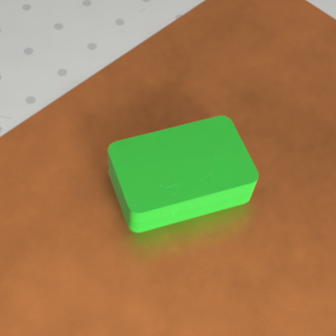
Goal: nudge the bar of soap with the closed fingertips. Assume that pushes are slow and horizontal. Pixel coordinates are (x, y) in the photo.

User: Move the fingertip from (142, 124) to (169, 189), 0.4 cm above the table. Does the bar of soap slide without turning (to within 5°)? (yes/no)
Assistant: no
